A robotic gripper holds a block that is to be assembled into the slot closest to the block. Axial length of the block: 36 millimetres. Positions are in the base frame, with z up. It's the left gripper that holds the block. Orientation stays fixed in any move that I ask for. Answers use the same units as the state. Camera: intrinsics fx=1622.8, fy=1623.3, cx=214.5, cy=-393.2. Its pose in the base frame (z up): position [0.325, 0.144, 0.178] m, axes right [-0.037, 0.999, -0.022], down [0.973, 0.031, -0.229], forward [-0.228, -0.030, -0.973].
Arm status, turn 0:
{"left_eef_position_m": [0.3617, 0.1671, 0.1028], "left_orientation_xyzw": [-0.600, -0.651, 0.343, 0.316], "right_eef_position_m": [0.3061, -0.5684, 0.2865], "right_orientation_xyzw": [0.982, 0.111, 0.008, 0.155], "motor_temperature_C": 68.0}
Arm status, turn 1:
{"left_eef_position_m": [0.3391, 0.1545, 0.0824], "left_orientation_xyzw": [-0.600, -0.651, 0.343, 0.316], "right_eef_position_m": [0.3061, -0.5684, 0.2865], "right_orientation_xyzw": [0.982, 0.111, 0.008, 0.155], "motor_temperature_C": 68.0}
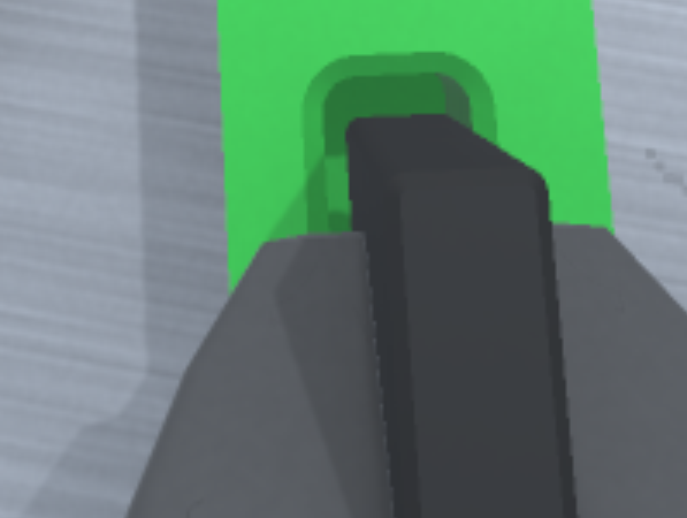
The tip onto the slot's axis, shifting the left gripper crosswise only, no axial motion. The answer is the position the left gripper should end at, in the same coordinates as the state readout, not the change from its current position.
[0.3381, 0.1544, 0.0824]

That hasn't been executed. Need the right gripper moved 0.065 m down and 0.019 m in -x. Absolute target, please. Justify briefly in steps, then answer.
Now at [0.3061, -0.5684, 0.2865]
Move by [-0.0190, 0.0000, -0.0650]
x: 0.3061 - 0.0190 = 0.2871
y: -0.5684 + 0.0000 = -0.5684
z: 0.2865 - 0.0650 = 0.2215
So: [0.2871, -0.5684, 0.2215]
